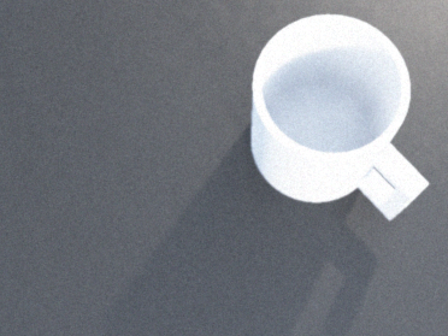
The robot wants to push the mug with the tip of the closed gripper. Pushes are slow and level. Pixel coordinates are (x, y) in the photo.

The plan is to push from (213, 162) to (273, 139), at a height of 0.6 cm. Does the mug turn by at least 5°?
Yes
